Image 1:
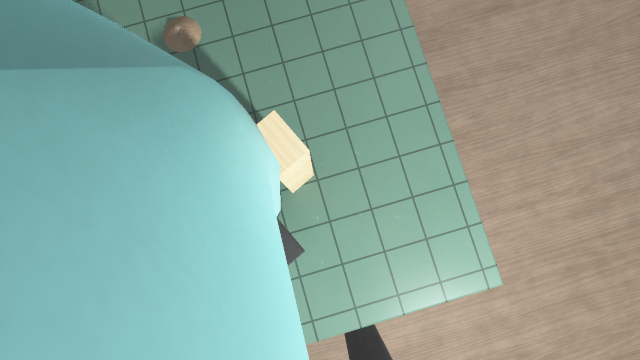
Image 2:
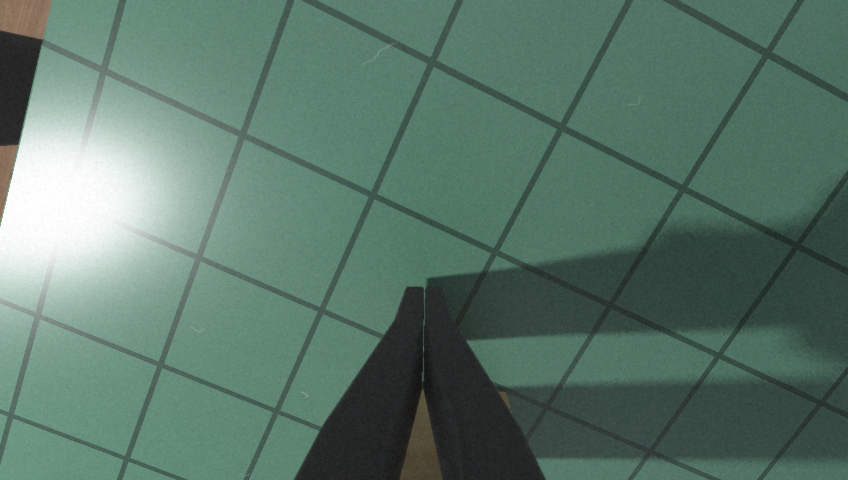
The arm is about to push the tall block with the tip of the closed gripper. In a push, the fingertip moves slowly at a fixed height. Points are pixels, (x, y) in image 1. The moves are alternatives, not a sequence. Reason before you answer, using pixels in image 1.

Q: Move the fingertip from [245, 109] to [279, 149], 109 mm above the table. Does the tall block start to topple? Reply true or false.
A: Center of mass: [285, 159]
The push is 109 mm up, and the edge of the base is 18 mm past the center of mass.
Tipping takes table friction over about 0.2, and most tables have more.
Answer: true

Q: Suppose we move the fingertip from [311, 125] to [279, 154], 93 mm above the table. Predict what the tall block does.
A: Center of mass: [285, 159]
The push is 93 mm up, and the edge of the base is 14 mm past the center of mass.
Tipping takes table friction over about 0.2, and most tables have more.
Answer: It starts to tip over.
